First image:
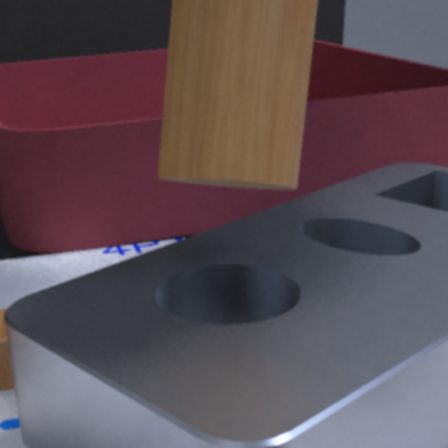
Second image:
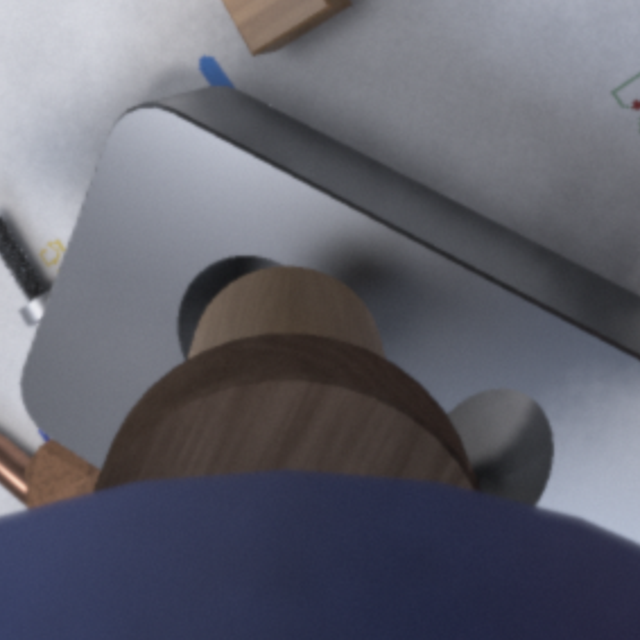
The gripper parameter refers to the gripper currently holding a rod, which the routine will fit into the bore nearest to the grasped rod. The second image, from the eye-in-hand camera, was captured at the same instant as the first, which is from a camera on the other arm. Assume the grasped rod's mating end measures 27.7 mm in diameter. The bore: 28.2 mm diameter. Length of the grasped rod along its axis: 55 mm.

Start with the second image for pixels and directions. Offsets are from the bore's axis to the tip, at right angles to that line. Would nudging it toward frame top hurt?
Yes

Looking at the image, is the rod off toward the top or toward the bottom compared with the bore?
It's off toward the top of the image.

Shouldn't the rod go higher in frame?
No

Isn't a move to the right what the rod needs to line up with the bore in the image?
No

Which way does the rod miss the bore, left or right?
right

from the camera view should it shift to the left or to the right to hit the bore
to the left

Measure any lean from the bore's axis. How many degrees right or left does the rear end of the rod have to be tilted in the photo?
20° left.

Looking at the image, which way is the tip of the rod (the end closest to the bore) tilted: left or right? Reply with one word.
left
